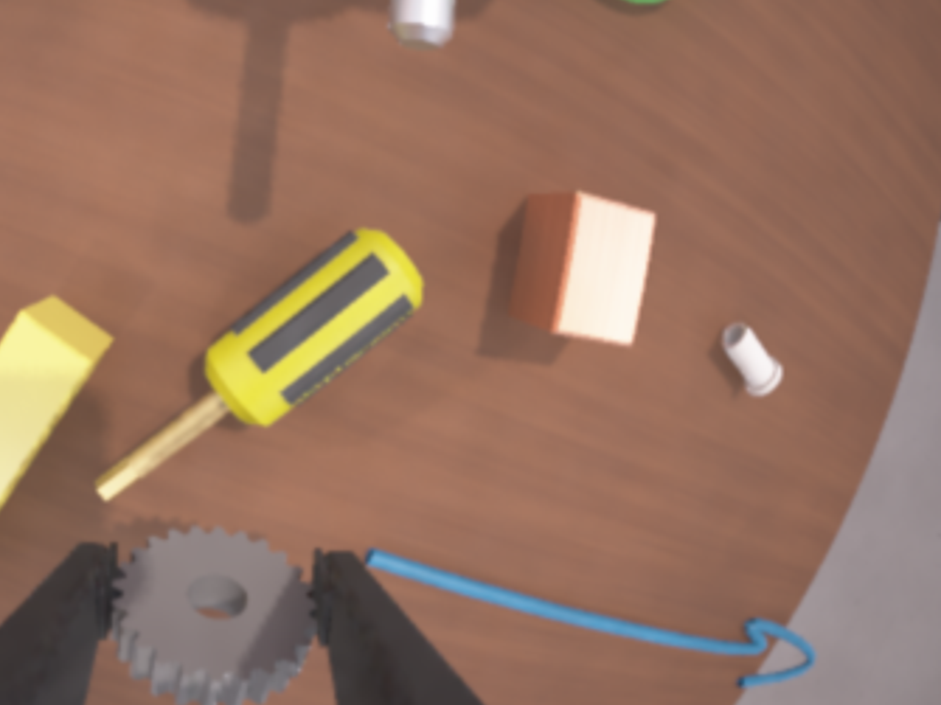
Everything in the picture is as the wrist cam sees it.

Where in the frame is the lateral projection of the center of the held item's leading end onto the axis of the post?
(326, 650)

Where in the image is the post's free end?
(419, 44)

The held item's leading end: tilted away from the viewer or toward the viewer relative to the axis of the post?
Toward

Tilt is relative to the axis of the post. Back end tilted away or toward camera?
away

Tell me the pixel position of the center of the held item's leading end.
(217, 596)

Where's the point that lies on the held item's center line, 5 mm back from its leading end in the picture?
(213, 614)

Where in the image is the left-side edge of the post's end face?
(400, 42)

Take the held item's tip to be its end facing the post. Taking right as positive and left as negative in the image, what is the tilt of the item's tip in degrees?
5°

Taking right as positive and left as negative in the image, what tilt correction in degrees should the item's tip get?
-5°

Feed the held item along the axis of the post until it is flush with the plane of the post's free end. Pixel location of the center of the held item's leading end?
(282, 50)

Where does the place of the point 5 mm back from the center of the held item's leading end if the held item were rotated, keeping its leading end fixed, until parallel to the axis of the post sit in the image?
(214, 619)

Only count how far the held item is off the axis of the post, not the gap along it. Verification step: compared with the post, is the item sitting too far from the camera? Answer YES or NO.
YES

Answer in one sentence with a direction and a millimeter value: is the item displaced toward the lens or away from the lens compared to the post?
It is displaced 11 mm away from the lens.

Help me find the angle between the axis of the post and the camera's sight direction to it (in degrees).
73 degrees

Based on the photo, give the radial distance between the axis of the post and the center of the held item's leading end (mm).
22 mm
